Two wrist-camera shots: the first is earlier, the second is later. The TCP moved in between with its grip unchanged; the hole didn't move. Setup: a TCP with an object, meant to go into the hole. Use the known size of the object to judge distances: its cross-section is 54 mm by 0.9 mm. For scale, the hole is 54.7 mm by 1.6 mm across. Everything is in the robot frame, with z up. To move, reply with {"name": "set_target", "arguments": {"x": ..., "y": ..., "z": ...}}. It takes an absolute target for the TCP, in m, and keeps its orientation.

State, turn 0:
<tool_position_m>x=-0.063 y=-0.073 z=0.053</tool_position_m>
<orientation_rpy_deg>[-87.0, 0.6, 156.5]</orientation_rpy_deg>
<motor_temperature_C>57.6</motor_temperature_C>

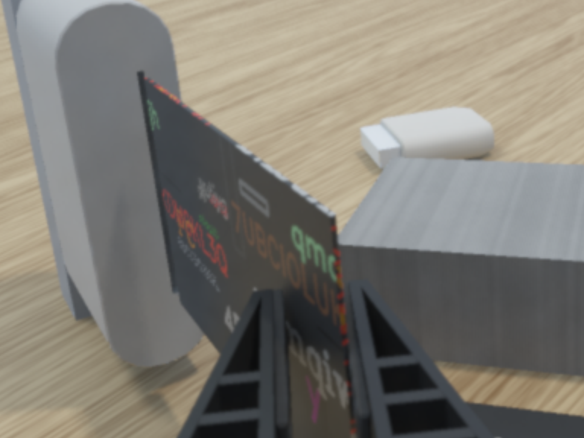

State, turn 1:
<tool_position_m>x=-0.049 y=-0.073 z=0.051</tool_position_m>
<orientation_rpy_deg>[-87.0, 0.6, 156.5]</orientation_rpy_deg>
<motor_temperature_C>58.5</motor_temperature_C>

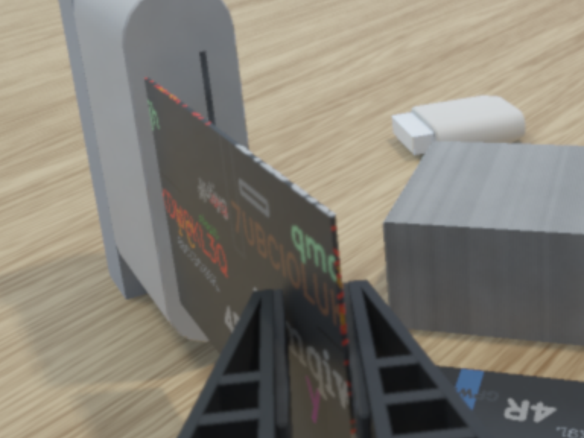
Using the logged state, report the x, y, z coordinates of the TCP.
x=-0.049 y=-0.073 z=0.051

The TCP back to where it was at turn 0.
{"name": "set_target", "arguments": {"x": -0.063, "y": -0.073, "z": 0.053}}

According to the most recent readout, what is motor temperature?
58.5 C
